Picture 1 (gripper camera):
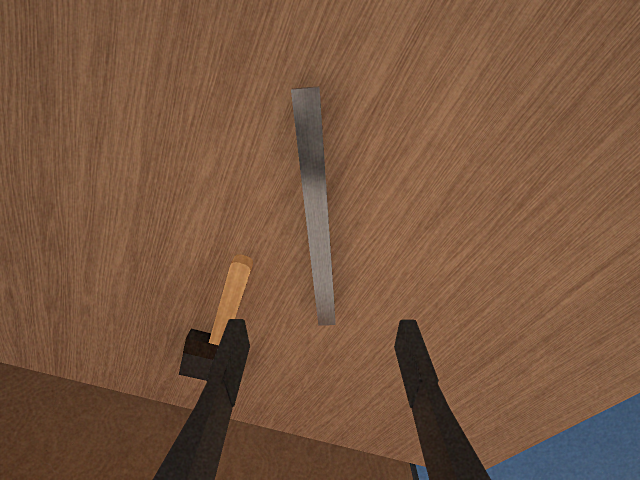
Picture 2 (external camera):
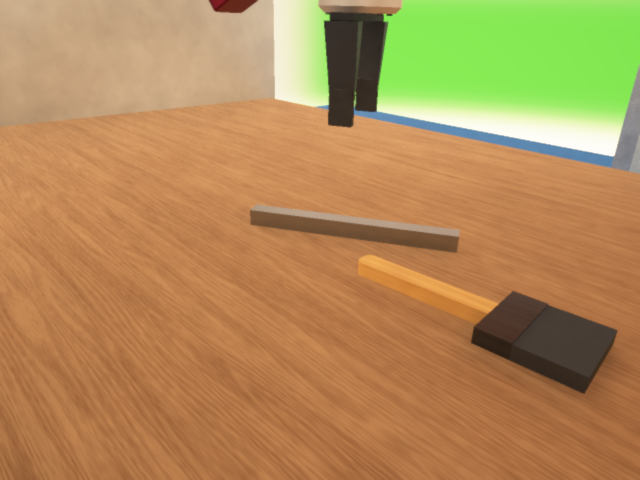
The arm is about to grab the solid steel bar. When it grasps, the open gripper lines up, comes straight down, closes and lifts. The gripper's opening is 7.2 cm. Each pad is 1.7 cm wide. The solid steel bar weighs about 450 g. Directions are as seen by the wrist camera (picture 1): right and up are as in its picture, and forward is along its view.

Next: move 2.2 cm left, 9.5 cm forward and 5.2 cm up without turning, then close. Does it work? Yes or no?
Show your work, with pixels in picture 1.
Open fingertips: (251, 232) and (338, 232)
Their height above the table: 0.6 cm
Way in: clear.
The fingers overlap it by 1.0 cm from their tips.
Width at the pads: 1.7 cm
Once gripped, the pads press on it head-on.
Weight: about 450 g
Center of mass: (318, 230), 0.3 cm horizontally from the middle of where it's gripped
The pads can hold that.
Answer: Yes
